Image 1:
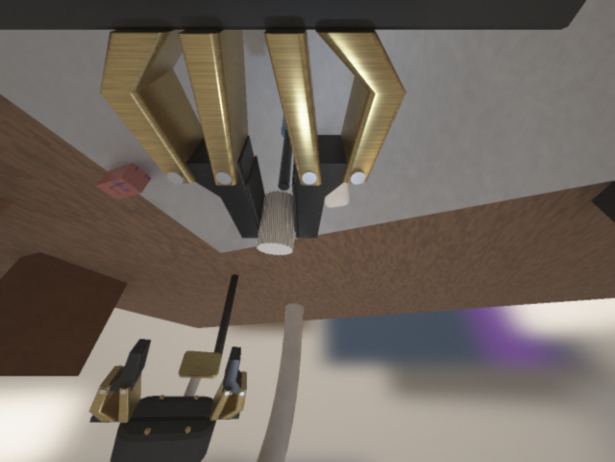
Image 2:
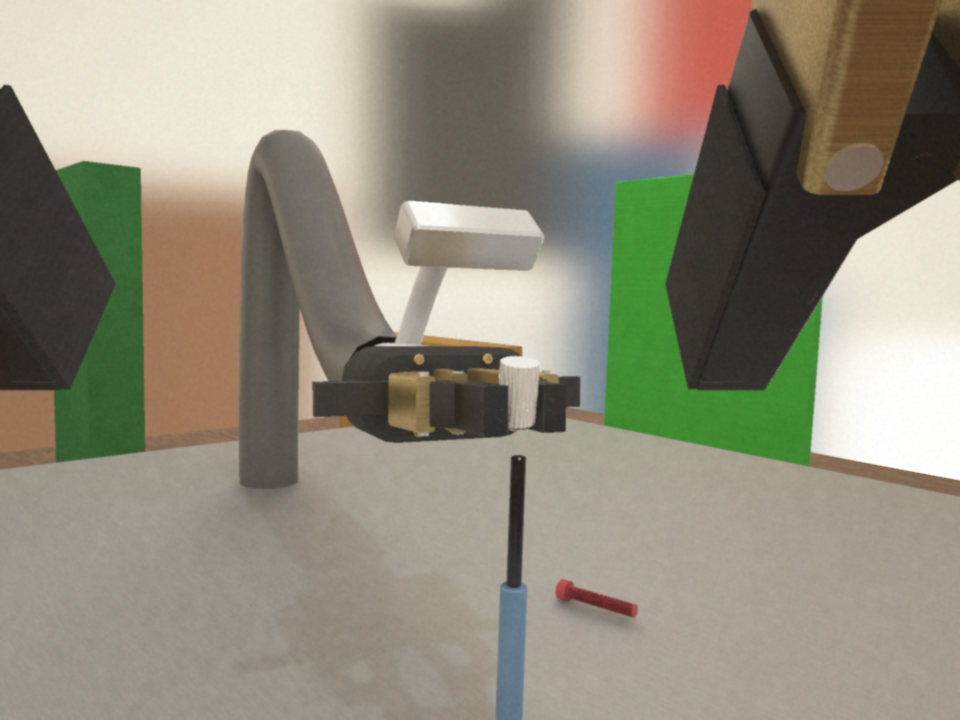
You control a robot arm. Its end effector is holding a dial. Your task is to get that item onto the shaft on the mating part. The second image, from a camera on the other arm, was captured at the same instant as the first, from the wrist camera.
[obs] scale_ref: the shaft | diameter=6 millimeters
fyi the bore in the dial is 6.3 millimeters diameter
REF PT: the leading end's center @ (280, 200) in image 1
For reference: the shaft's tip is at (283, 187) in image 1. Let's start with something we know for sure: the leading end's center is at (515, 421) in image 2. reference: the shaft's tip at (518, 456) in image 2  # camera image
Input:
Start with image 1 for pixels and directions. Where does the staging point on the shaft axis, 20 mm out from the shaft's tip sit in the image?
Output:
(280, 217)
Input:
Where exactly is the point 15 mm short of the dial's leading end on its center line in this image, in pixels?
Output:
(277, 229)
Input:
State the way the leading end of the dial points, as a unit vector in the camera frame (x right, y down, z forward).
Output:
[0.05, -0.91, 0.41]
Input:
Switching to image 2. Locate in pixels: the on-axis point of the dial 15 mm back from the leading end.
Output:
(518, 384)
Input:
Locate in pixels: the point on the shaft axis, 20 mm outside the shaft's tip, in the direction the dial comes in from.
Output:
(520, 404)
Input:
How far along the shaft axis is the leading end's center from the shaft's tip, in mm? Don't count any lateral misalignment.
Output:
13.0 mm
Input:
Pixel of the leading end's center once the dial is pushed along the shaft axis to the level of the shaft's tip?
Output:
(514, 454)
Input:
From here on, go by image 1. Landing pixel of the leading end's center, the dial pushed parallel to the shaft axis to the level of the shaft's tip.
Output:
(282, 181)
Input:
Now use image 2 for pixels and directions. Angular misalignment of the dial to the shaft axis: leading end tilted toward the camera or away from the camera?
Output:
Away
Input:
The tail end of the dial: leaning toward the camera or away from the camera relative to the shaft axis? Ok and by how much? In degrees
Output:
11° toward
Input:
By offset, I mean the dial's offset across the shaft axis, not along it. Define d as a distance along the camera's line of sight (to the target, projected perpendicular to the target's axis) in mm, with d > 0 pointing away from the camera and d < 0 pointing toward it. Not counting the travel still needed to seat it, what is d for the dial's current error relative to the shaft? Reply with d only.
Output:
3.5
